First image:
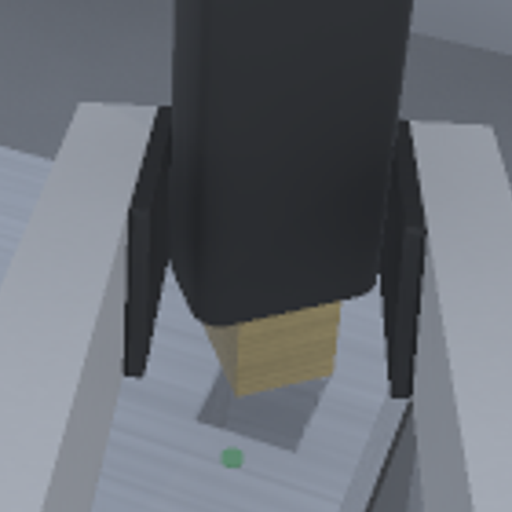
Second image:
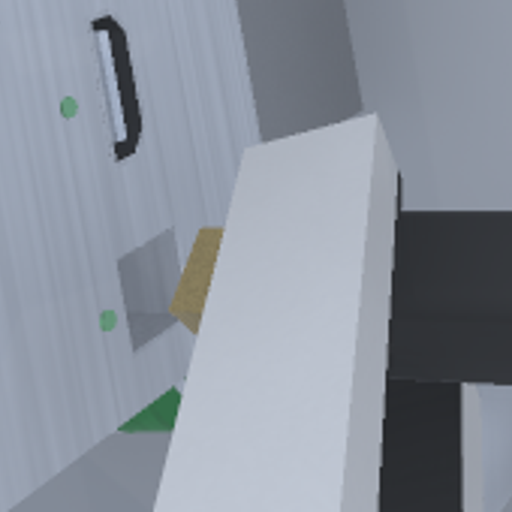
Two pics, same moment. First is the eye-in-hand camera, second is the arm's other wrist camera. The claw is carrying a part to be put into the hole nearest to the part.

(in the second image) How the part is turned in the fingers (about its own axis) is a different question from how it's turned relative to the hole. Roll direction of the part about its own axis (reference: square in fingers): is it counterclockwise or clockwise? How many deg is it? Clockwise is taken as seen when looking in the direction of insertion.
counterclockwise, 23°
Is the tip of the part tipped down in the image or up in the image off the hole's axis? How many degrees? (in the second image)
0°
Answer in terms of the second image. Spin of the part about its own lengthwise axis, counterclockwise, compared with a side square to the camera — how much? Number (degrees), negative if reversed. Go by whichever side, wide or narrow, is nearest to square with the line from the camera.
-27
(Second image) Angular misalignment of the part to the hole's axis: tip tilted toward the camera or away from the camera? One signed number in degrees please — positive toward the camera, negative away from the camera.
0
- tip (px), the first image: x=266, y=350
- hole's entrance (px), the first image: x=262, y=396
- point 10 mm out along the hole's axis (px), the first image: x=266, y=321
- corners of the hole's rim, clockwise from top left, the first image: x=231, y=346, x=326, y=375, x=294, y=449, x=196, y=417
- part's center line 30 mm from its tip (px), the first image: x=285, y=87
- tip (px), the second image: x=206, y=290
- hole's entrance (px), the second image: x=156, y=288
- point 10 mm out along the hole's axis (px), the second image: x=236, y=290
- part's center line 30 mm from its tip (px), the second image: x=476, y=298
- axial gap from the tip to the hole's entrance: 0.0063 m
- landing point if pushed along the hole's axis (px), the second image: x=156, y=289
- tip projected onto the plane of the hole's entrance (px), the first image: x=263, y=397
